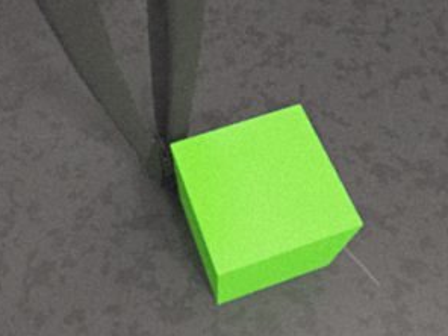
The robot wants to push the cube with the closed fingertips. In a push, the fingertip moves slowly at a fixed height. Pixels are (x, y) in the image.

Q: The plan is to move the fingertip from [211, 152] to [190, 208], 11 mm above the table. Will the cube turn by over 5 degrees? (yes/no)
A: yes
